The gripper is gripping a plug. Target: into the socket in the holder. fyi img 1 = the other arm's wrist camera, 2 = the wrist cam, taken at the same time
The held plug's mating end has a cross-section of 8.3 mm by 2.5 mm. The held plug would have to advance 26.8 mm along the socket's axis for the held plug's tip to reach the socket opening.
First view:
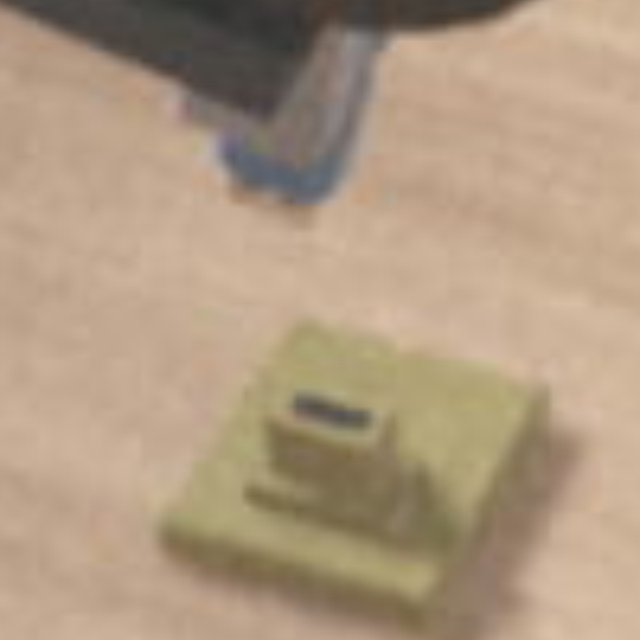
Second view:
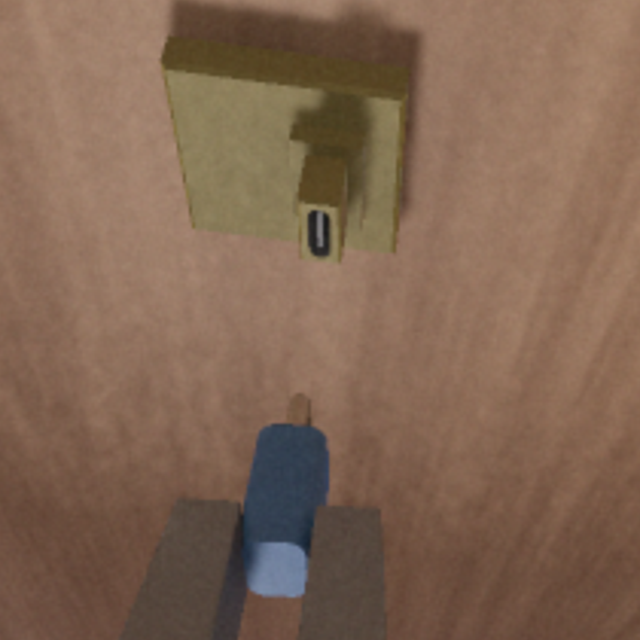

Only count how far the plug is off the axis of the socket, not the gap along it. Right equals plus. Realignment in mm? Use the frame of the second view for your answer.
-1.5 mm

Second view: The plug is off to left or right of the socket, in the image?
Right

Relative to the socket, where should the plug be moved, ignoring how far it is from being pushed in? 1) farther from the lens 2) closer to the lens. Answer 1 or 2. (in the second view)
2

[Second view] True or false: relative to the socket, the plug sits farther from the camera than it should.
True

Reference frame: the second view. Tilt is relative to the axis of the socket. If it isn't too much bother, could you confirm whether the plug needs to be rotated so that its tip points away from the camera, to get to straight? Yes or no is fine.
No

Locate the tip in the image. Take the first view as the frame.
(270,208)

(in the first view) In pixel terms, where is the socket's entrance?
(329,413)

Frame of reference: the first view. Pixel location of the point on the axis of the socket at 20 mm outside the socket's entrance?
(313,264)

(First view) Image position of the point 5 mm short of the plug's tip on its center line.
(279,173)

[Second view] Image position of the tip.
(301,417)

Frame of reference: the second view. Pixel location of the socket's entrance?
(319,234)

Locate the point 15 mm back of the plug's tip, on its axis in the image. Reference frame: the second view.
(287,504)

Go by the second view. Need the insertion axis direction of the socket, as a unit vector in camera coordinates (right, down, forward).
[0.07, -0.90, 0.43]

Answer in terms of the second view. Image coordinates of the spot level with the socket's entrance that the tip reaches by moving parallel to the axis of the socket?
(328,251)

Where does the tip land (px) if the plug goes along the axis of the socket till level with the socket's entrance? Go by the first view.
(295,413)
